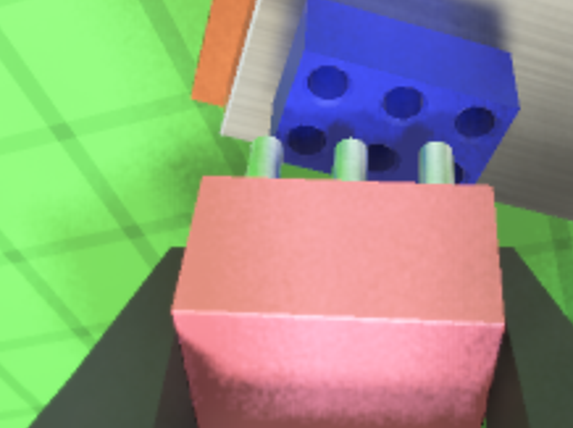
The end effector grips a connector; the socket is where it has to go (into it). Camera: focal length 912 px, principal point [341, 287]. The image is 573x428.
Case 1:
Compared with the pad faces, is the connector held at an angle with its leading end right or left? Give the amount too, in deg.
Right, 3°

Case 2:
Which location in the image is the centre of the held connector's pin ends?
[351, 183]

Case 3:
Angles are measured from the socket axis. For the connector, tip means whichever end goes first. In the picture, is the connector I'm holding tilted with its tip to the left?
No

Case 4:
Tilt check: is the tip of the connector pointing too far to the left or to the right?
right

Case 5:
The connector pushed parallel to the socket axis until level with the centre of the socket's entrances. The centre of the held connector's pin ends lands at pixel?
[352, 125]

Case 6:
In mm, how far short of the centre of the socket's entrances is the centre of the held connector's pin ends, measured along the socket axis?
12.9 mm

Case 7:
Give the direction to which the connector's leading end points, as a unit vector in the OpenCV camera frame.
[0.05, -0.75, 0.66]

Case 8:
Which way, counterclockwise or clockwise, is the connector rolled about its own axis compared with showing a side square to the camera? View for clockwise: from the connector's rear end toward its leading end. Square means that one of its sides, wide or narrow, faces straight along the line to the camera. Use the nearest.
Counterclockwise

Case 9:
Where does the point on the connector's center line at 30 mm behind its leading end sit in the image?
[340, 343]

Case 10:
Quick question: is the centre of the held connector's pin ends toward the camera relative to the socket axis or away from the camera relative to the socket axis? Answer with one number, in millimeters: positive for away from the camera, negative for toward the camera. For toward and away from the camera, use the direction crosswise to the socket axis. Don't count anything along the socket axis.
-2.0

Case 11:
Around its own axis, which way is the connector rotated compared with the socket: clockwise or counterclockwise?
Counterclockwise
